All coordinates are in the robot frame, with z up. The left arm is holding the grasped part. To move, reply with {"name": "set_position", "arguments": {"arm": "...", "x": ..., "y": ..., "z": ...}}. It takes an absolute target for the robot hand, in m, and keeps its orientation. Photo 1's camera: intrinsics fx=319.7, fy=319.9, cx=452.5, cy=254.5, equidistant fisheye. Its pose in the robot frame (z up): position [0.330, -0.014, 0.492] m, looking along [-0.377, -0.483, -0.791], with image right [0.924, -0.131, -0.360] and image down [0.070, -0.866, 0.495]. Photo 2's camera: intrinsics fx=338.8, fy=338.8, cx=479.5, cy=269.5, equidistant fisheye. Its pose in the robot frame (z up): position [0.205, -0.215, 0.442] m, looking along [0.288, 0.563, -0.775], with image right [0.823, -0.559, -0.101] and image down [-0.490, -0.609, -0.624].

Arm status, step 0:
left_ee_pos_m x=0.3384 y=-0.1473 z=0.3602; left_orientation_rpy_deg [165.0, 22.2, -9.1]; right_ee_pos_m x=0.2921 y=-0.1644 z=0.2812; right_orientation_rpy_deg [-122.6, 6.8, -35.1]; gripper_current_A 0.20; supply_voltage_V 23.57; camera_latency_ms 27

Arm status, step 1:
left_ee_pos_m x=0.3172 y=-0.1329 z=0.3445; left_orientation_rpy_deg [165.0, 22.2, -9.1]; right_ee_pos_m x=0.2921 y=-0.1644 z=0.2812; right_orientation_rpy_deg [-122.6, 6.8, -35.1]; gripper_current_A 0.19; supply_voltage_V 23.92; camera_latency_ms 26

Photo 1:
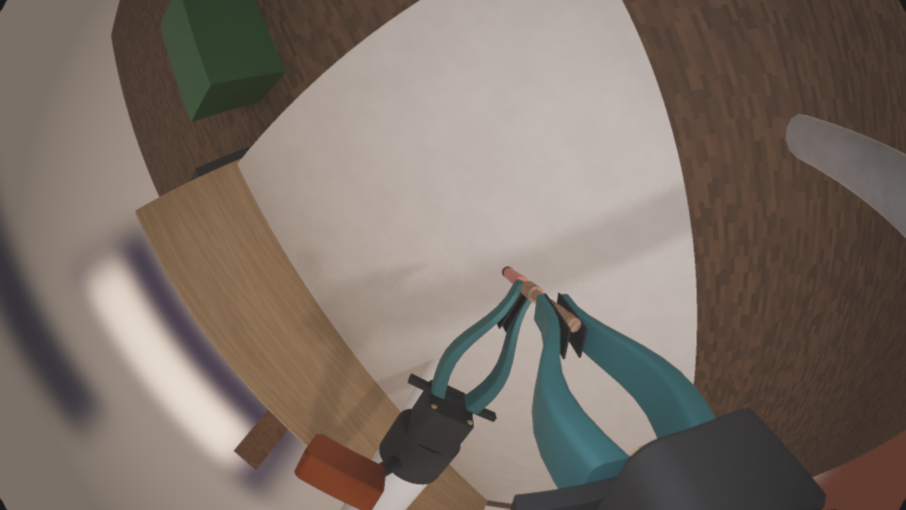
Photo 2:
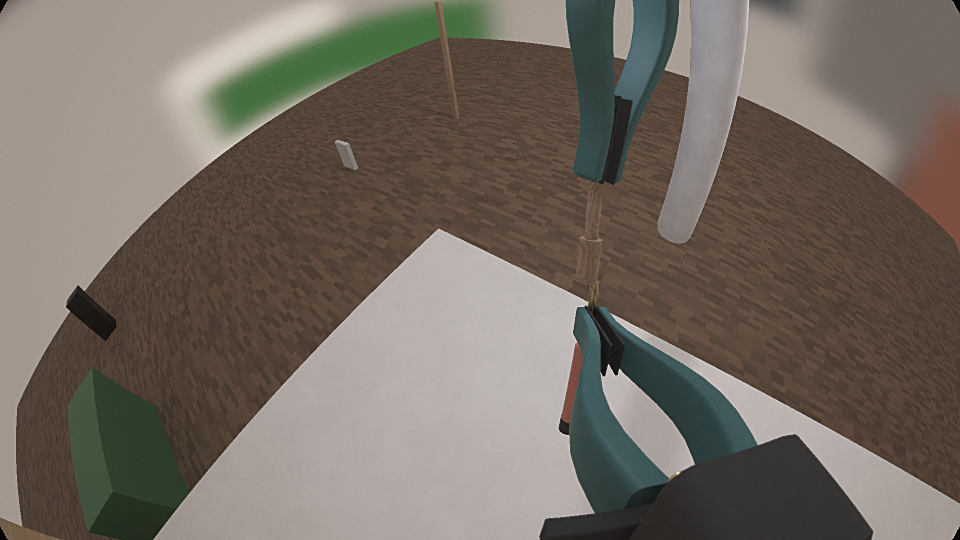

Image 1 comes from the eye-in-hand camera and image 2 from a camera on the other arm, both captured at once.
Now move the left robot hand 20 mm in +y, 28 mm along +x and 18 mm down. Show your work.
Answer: Now at x=0.3172 y=-0.1329 z=0.3445
Move by x=0.0280 y=0.0200 z=-0.0180
x: 0.3172 + 0.0280 = 0.3452
y: -0.1329 + 0.0200 = -0.1129
z: 0.3445 - 0.0180 = 0.3265
Final answer: {"name": "set_position", "arguments": {"arm": "left", "x": 0.3452, "y": -0.1129, "z": 0.3265}}
